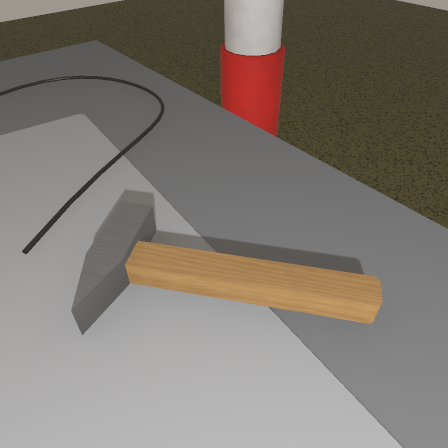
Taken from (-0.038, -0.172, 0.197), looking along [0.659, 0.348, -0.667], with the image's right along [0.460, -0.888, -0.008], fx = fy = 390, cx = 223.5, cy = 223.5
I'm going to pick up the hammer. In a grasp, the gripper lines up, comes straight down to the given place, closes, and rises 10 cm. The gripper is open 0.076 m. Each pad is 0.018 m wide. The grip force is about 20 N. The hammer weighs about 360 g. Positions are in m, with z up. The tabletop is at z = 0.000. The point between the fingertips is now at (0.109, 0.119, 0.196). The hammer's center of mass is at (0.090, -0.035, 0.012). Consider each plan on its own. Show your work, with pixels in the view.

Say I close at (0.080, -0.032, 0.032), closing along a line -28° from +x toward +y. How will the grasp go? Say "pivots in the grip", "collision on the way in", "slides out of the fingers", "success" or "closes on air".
Open fingertips: (48, 267) and (166, 217)
Their height above the table: 0.032 m
Way in: clear.
Between the pads: nothing. They close 0.008 m short of it.
Answer: closes on air

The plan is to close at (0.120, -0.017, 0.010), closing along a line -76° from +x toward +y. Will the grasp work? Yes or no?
Open fingertips: (89, 213) and (187, 228)
Their height above the table: 0.010 m
Way in: clear.
The fingers overlap it by 0.014 m from their tips.
Width at the pads: 0.023 m
Once gripped, the pads press on it head-on.
Weight: about 360 g
Center of mass: (130, 254), 0.035 m horizontally from the middle of where it's gripped
The pads can hold that.
Answer: Yes

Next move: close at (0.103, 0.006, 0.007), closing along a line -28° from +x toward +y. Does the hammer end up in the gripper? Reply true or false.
Open fingertips: (43, 250) and (145, 210)
Their height above the table: 0.007 m
Way in: clear.
The fingers overlap it by 0.017 m from their tips.
They only catch its edge, so the first finger pushes it aside.
Answer: false

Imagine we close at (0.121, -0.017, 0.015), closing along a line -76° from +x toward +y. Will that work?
Open fingertips: (87, 207) and (186, 223)
Their height above the table: 0.015 m
Way in: clear.
The fingers overlap it by 0.009 m from their tips.
Width at the pads: 0.023 m
Once gripped, the pads press on it head-on.
Weight: about 360 g
Center of mass: (130, 254), 0.035 m horizontally from the middle of where it's gripped
The pads can hold that.
Answer: Yes
